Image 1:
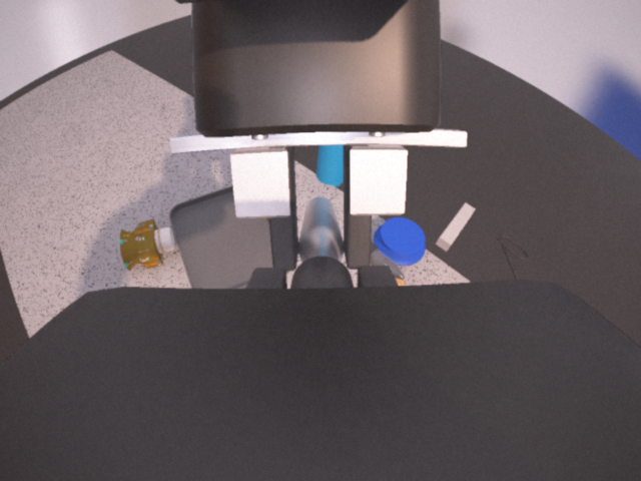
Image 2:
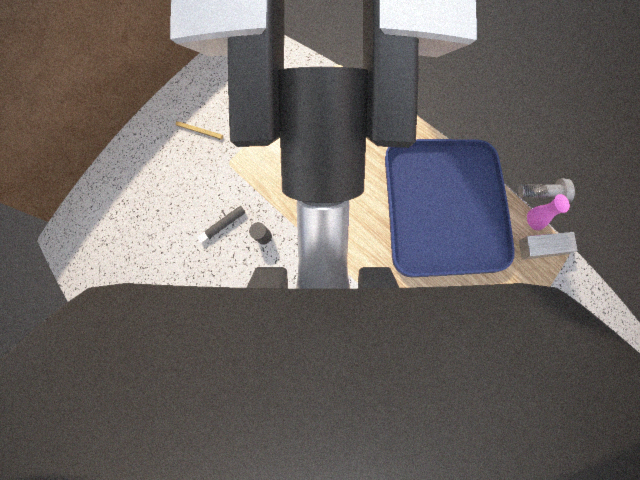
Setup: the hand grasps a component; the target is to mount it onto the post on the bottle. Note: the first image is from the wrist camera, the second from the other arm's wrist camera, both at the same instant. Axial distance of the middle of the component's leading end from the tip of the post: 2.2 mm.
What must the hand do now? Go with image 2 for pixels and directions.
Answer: It's lined up and straight, so guide it straight on.
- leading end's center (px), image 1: (321, 284)
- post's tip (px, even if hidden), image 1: (321, 281)
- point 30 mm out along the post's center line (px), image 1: (323, 329)
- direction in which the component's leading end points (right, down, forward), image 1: [-0.01, -0.25, 0.97]
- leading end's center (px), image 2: (323, 190)
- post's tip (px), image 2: (322, 199)
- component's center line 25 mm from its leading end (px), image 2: (323, 77)
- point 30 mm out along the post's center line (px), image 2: (322, 65)
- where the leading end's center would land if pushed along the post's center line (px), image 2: (323, 199)
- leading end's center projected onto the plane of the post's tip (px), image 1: (321, 281)
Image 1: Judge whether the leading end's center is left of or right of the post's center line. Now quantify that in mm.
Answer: 0.0 mm
